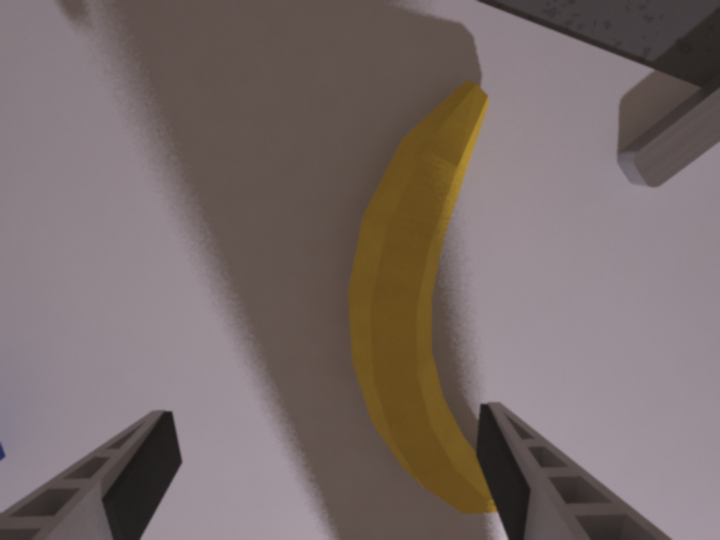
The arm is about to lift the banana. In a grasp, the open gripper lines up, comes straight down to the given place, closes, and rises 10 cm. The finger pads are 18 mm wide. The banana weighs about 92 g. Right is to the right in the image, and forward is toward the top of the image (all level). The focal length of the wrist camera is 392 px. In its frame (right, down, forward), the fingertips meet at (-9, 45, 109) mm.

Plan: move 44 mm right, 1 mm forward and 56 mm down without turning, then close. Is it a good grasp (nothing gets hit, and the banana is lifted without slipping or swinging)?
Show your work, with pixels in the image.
Open fingertips: (342, 337) and (543, 333)
Their height above the table: 4 mm
Way in: clear.
The fingers overlap it by 23 mm from their tips.
Width at the pads: 32 mm
Once gripped, the pads press on it about 5° from head-on.
Weight: about 92 g
Center of mass: (417, 351), 10 mm horizontally from the middle of where it's gripped
The pads can hold that.
Answer: Yes

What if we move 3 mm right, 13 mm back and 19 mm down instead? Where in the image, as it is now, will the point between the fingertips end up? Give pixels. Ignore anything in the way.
(342, 425)

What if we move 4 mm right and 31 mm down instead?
(345, 371)
